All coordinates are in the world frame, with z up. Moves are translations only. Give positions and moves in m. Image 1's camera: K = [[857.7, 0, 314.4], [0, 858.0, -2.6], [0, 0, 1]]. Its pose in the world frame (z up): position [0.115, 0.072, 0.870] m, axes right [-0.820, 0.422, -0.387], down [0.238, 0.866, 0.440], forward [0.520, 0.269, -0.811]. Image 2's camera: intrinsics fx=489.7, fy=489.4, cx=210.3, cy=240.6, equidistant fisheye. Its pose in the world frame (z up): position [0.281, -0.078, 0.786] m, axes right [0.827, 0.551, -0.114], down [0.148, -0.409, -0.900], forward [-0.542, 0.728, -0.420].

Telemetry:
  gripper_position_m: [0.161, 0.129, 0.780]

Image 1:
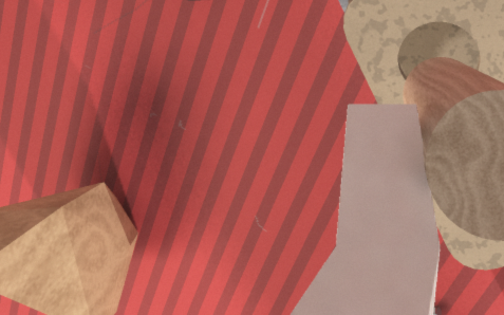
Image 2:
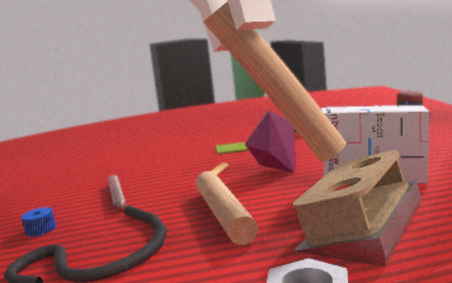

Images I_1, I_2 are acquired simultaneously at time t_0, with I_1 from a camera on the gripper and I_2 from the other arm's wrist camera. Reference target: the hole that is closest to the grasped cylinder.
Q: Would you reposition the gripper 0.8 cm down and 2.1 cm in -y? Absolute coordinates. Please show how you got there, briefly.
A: Now at [0.161, 0.129, 0.780]
Move by [0.000, -0.021, -0.008]
x: 0.161 + 0.000 = 0.161
y: 0.129 - 0.021 = 0.108
z: 0.780 - 0.008 = 0.772
Answer: [0.161, 0.108, 0.772]
